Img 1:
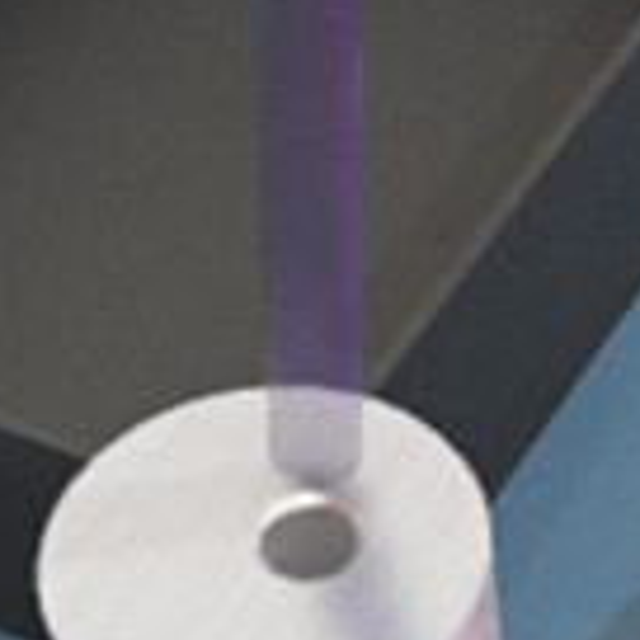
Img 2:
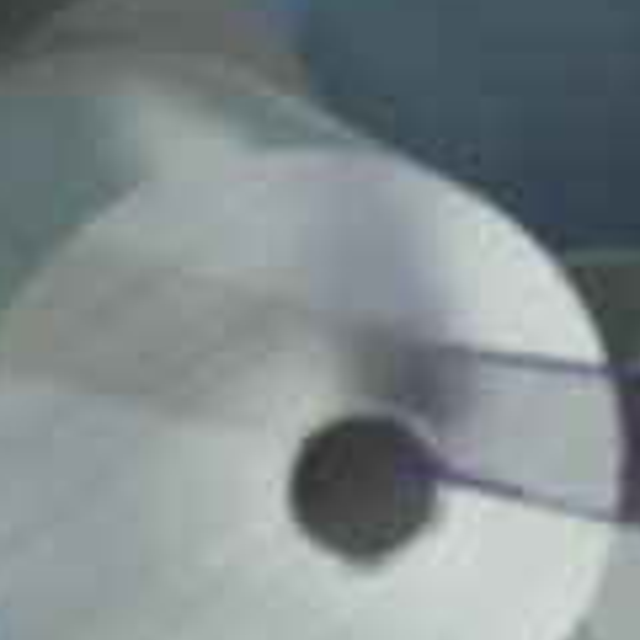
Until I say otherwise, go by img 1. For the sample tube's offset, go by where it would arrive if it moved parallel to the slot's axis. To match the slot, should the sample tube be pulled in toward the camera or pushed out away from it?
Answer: Pulled in
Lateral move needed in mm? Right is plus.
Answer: -1.8 mm
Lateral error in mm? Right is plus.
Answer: 1.8 mm
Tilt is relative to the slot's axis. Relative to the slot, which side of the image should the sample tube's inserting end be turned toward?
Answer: Right
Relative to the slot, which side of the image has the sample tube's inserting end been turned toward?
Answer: Left
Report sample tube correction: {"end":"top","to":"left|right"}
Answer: {"end":"top","to":"left"}
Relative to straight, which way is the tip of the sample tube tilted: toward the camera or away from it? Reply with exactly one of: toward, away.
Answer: toward
